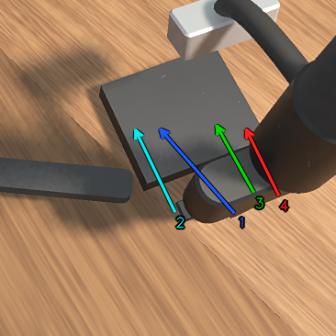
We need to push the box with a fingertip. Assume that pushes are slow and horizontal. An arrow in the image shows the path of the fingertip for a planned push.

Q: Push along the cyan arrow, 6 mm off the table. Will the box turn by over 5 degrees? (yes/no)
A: yes
